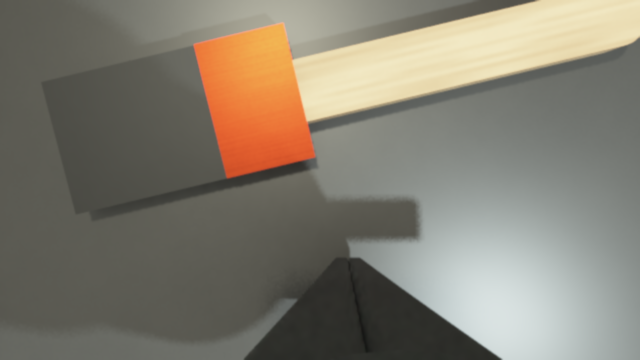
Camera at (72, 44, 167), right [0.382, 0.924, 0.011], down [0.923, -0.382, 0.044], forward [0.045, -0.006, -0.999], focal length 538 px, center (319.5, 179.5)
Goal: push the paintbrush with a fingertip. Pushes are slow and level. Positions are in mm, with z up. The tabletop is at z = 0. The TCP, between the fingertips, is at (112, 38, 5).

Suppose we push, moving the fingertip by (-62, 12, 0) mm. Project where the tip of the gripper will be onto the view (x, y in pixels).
(305, 78)

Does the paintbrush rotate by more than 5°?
No.
